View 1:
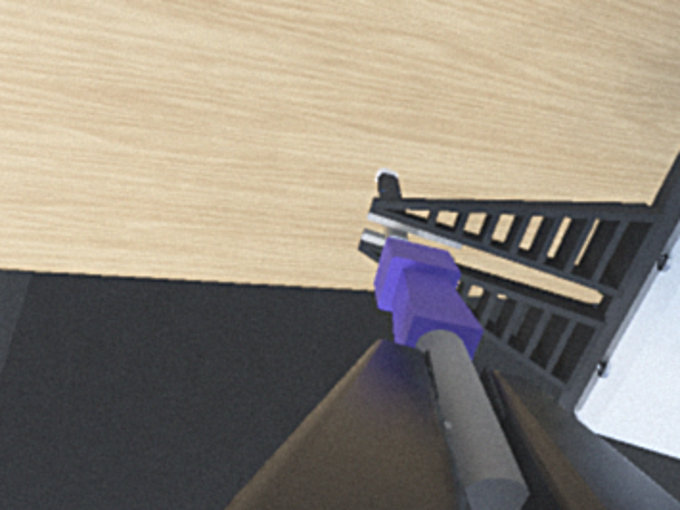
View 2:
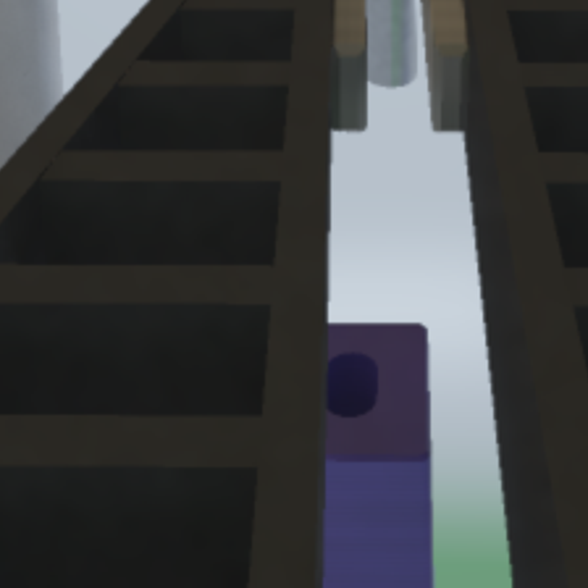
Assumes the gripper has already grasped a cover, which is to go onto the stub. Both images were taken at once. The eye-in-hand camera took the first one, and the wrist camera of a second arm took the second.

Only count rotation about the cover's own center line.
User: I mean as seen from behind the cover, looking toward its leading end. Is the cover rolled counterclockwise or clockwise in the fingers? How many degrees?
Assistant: 2° counterclockwise
